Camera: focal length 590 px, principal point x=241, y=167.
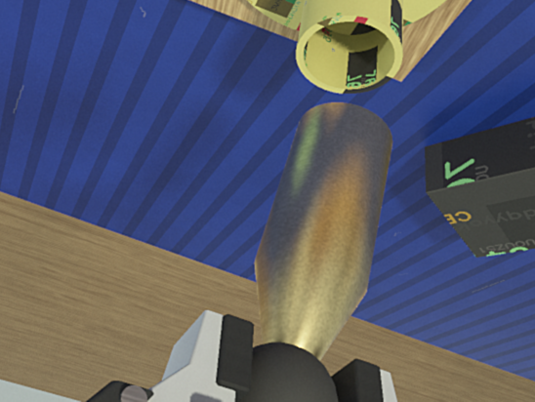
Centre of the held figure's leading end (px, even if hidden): x=344, y=136
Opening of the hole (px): x=348, y=57
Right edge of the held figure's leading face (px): x=390, y=143
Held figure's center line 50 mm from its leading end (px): x=307, y=283
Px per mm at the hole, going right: 3.2
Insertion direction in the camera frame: [0.16, -0.80, 0.58]
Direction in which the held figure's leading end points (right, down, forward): [0.28, -0.74, 0.61]
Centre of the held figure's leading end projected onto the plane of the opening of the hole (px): x=350, y=61

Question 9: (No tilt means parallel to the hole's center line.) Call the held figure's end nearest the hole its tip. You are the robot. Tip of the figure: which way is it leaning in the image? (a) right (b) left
a

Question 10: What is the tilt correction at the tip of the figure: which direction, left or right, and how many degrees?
Left, 7°

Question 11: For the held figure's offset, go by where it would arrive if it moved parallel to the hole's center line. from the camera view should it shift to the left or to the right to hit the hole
to the left

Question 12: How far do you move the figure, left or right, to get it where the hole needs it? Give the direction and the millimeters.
0.8 mm left

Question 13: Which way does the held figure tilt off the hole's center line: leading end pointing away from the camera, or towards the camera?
Away

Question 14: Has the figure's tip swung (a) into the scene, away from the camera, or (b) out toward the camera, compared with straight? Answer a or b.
a

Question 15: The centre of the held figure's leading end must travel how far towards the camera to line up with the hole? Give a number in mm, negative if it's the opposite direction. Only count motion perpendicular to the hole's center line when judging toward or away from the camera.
1.8

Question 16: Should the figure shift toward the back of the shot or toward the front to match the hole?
Toward the front
